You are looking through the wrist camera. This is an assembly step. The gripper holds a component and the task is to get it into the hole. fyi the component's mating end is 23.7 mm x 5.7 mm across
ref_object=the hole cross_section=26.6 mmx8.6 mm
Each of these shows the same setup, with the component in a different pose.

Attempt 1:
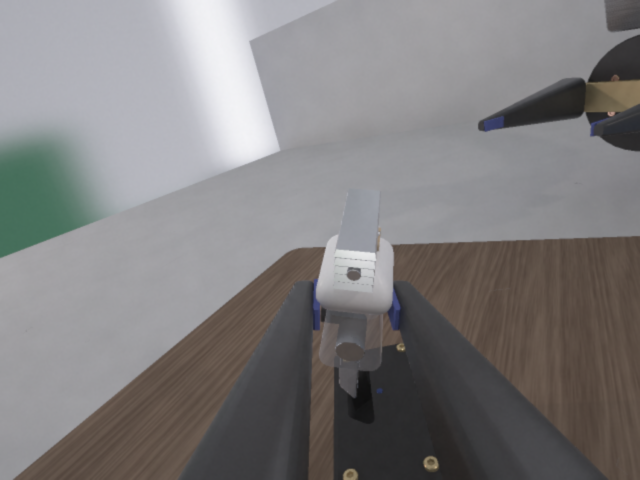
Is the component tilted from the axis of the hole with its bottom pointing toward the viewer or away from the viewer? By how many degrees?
17.9 deg away
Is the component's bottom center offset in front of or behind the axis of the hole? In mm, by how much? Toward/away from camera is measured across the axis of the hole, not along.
3 mm in front
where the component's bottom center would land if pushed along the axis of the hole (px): (360, 401)
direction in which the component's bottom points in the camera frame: [0.00, 0.81, 0.58]

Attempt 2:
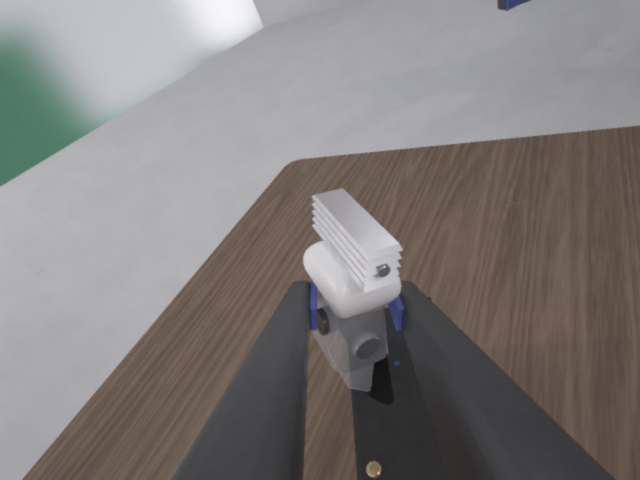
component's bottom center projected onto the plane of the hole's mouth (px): (350, 374)
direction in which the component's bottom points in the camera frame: [0.00, 0.81, 0.58]

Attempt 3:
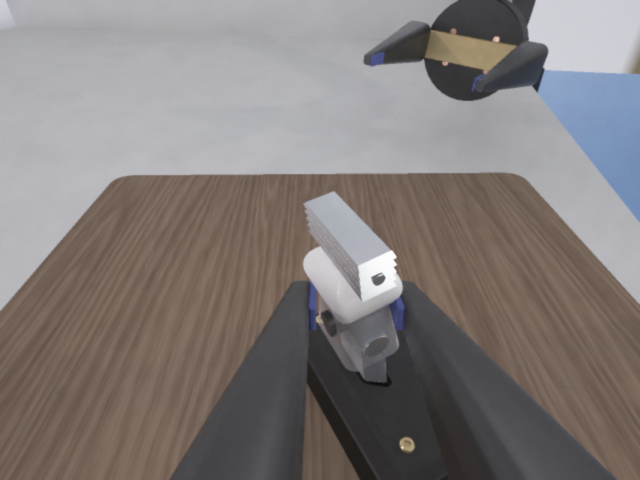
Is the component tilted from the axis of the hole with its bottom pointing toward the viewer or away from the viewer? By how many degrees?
6.4 deg away
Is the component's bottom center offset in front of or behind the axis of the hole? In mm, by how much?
1 mm in front
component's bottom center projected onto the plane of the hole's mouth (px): (360, 359)
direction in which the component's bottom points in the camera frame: [0.13, 0.75, 0.65]

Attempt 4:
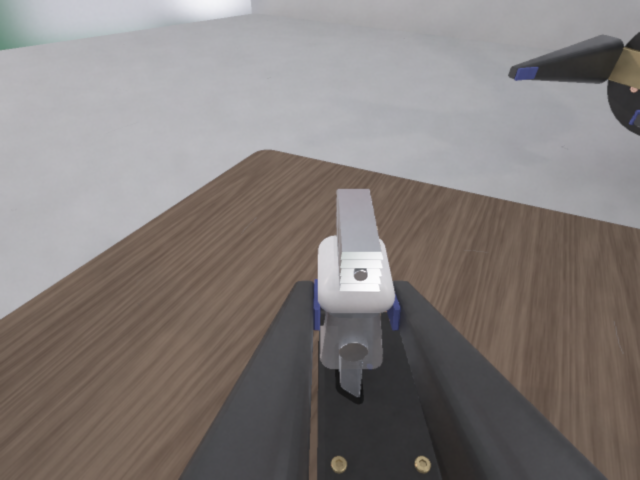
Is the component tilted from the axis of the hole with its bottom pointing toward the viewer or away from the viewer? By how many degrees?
0.0 deg
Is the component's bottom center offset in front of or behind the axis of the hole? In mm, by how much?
0 mm
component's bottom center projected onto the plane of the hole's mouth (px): (348, 367)
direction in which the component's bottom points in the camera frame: [0.00, 0.81, 0.58]

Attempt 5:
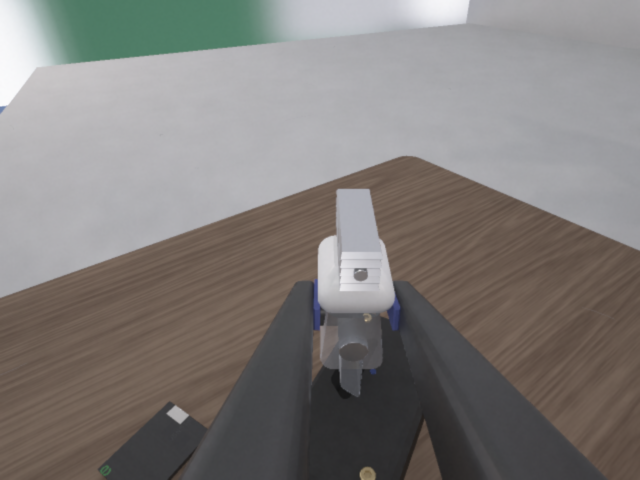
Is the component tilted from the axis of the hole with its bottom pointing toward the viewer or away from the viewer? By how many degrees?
1.3 deg away
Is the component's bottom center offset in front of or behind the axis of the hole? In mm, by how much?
3 mm in front
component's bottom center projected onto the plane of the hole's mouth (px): (348, 370)
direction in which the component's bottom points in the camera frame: [0.00, 0.81, 0.58]

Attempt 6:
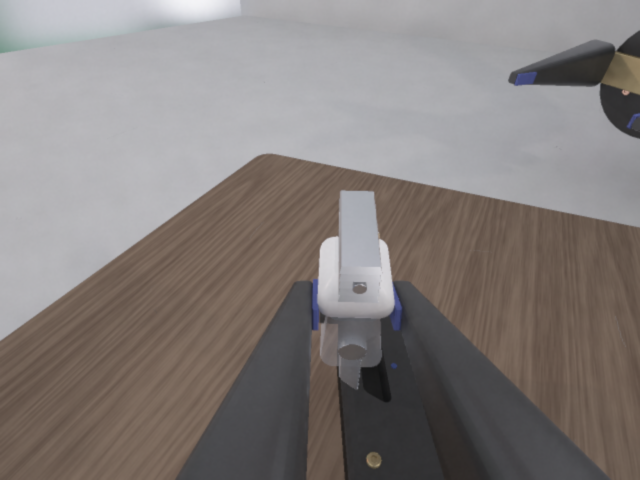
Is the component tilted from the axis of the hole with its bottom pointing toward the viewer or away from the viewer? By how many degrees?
6.1 deg away
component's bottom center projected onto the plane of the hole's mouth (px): (347, 366)
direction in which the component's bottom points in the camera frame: [0.00, 0.74, 0.67]

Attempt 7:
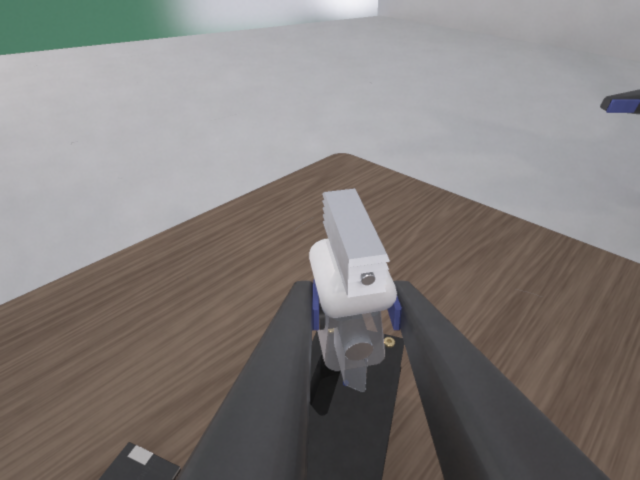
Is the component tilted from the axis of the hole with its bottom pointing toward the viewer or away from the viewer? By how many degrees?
2.5 deg away
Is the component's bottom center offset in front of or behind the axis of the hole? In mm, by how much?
2 mm behind
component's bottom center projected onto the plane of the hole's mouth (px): (346, 374)
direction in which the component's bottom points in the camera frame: [0.02, 0.79, 0.62]

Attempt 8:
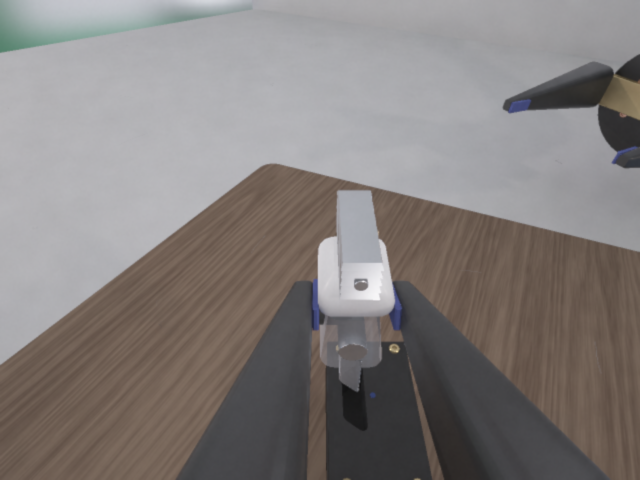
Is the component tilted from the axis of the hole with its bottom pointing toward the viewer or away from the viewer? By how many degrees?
3.0 deg away
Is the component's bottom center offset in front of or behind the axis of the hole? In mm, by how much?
2 mm in front
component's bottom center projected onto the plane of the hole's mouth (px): (344, 400)
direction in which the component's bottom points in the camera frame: [0.00, 0.76, 0.65]
